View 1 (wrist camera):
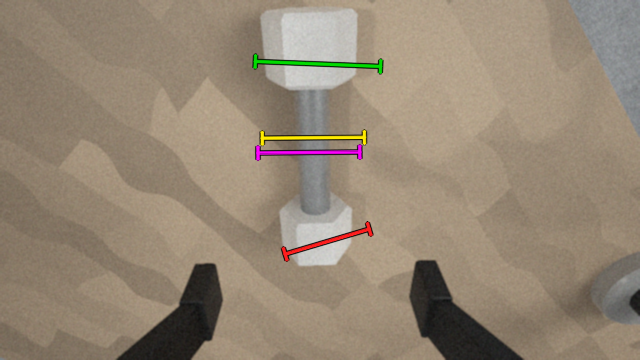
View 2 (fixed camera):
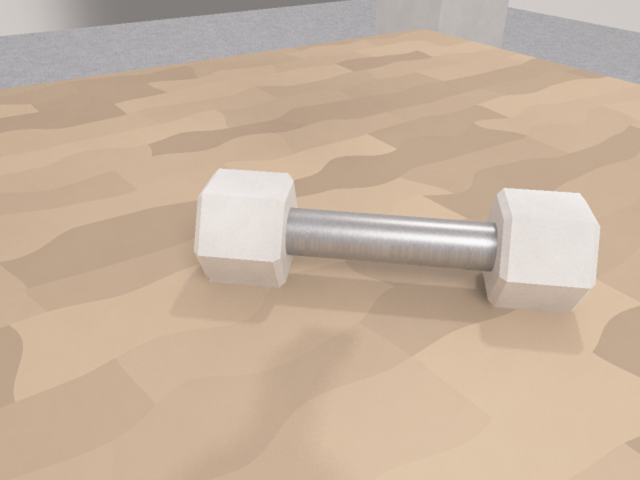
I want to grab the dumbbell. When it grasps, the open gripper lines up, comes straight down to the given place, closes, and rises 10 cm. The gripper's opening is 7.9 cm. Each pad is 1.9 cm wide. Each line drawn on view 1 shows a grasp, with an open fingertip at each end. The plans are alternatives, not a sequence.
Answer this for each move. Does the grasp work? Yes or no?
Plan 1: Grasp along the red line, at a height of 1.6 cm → No
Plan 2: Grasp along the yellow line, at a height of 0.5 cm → Yes
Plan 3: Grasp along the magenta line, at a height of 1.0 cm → Yes
